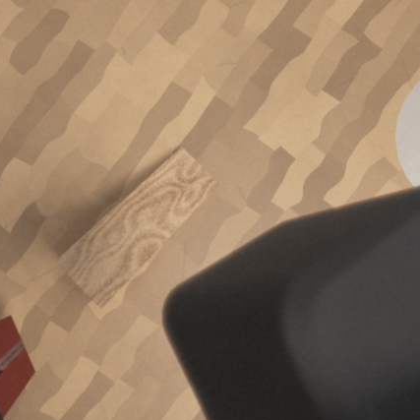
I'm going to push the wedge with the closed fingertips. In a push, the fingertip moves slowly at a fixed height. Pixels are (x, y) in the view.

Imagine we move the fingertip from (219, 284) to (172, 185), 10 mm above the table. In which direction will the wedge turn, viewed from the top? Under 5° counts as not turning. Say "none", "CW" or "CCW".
CCW
